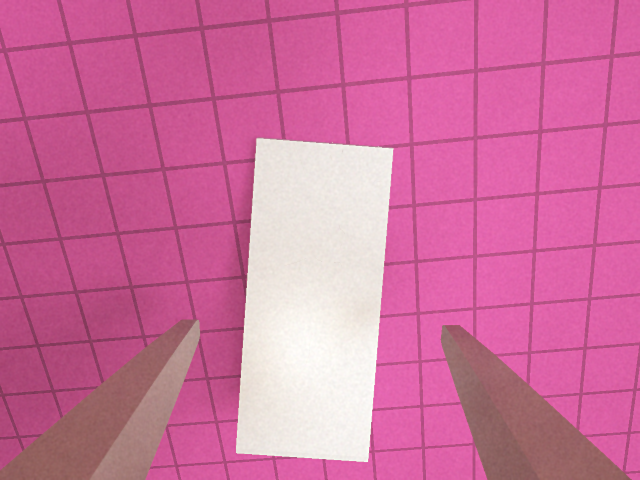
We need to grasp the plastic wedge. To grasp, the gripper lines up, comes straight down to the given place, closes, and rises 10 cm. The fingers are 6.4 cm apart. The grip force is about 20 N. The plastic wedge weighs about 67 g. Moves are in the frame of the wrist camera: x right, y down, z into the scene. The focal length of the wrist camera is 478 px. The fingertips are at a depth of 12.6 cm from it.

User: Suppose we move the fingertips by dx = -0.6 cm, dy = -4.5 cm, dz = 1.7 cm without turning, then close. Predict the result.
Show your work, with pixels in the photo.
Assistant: Open fingertips: (194, 168) and (407, 172)
Their height above the table: 1.4 cm
Way in: clear.
Between the pads: nothing. They close 0.8 cm short of it.
Answer: The fingers miss it, and close on air.
